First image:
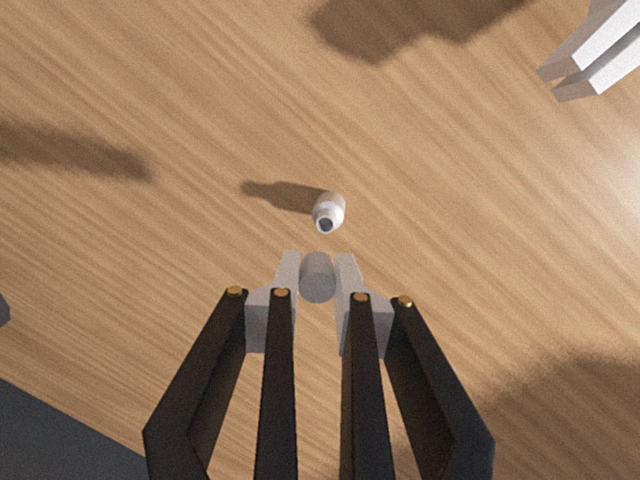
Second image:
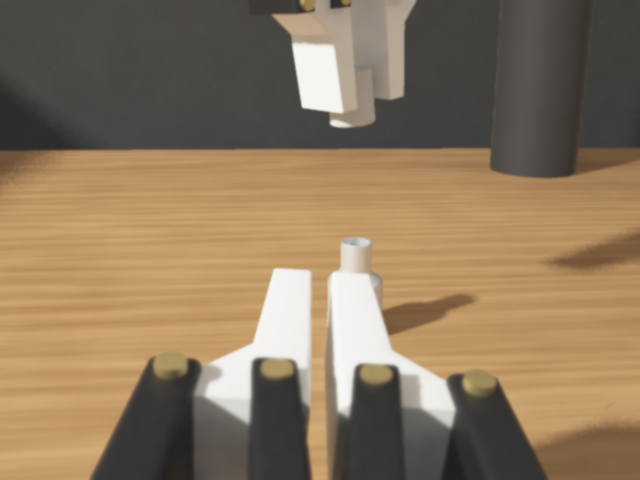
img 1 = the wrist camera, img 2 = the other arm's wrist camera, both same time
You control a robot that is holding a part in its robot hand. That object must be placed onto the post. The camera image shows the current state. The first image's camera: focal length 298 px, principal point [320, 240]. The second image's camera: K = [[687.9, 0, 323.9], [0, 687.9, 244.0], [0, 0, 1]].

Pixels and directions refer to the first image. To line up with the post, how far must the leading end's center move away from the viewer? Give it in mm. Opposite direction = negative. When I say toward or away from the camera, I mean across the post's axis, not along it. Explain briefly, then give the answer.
The first image: leading end at [317, 265], post at [325, 224]
The second image: leading end at [352, 122], post at [356, 241]
Let g be the gap along the axis, d the offset away from the first image's camera, and s the offset to the right in the first image
s ≈ 1.3 mm
In the first image it looks 20.0 mm out along the axis: 0.39 g + 0.92 d - 0.01 s = 20.0
In the second image it looks 43.2 mm out along the axis: 0.96 g + 0.24 d - 0.17 s = 43.2
Solving: g = 44.5 mm, d = 2.9 mm
Answer: -2.9
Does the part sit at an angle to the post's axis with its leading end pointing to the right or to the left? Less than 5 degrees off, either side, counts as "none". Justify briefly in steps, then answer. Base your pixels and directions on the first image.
Leading end at [317, 265]
10 mm back along its center line: [317, 277]
If it were straight, that would be at [314, 276]
The difference has a component of 2.9 px to the right
At about 2.22 px/mm, that's 2.9 / 2.22 = 1.3 mm
Its rear end leans asin(1.3 / 10) = 7° that way, so its leading end points to the left
Answer: left
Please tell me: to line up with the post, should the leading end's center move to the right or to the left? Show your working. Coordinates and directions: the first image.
Leading end at [317, 265], post at [325, 224]
Gap along the axis ≈ 44.8 mm
Pushed straight on, it lands at [326, 229]
Its miss has a component of 2.1 px to the right
Scale that way ≈ 1.63 px/mm
Offset = 2.1 / 1.63 = 1.3 mm
Answer: left
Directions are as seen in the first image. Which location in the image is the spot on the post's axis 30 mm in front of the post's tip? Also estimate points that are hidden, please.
[319, 246]
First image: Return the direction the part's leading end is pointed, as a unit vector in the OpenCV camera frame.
[-0.01, -0.44, 0.90]
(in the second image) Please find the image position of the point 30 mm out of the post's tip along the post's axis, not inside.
[359, 163]
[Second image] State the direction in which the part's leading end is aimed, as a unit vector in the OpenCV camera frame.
[0.09, 0.92, 0.38]
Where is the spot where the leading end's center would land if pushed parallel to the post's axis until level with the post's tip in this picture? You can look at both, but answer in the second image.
[349, 240]
